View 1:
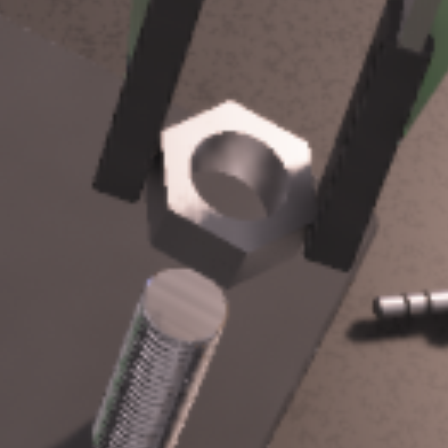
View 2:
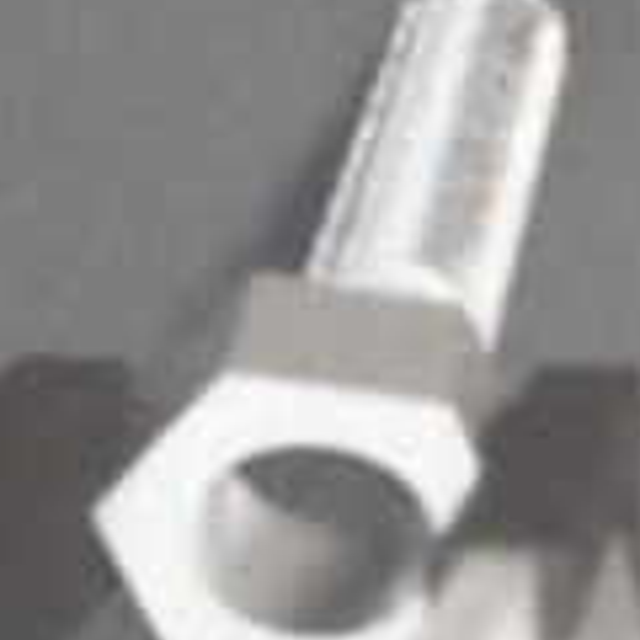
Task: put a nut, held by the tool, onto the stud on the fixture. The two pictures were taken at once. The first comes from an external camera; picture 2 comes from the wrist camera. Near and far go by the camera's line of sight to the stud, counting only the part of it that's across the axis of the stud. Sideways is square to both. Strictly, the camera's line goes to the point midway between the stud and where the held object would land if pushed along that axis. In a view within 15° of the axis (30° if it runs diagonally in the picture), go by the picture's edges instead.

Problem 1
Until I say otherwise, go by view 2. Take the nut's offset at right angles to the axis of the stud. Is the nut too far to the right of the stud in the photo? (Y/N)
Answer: N
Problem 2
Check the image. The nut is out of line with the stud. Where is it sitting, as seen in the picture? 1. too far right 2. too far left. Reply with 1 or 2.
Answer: 2
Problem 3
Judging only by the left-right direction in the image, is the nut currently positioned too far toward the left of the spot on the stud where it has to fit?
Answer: Yes
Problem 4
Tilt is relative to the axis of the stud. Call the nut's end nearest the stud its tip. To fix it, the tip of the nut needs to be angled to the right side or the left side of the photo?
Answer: It needs to be angled to the right side.
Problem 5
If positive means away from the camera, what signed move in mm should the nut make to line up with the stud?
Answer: +5.0 mm
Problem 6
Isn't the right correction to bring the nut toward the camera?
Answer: No
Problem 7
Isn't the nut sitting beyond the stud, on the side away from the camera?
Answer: No
